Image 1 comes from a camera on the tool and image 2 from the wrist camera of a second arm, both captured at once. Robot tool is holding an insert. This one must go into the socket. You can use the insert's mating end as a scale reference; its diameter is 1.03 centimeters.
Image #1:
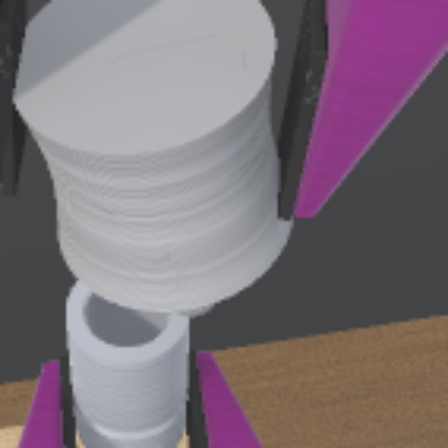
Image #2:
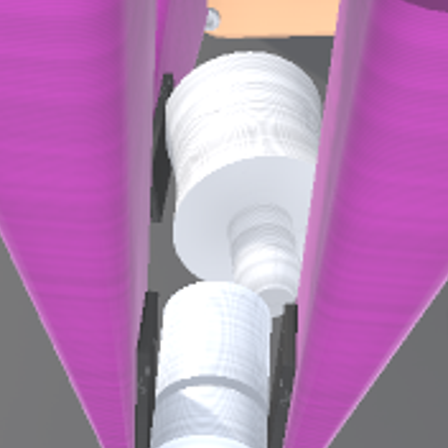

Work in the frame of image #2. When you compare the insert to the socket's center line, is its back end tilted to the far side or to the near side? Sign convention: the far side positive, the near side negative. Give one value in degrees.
1
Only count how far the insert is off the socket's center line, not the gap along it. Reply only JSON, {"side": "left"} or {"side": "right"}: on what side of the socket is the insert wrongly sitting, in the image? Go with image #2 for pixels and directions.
{"side": "right"}
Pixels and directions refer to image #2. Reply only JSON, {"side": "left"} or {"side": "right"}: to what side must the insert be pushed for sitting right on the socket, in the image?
{"side": "left"}
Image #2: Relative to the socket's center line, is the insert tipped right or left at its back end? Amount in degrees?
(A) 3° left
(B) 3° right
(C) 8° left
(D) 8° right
C
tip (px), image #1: (191, 296)
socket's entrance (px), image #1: (127, 309)
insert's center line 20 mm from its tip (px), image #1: (169, 193)
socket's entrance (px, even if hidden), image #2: (217, 319)
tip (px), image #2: (272, 302)
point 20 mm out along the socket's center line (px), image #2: (223, 225)
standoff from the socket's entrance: 0.33 cm
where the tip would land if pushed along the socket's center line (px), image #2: (272, 319)
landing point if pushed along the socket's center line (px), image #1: (191, 311)
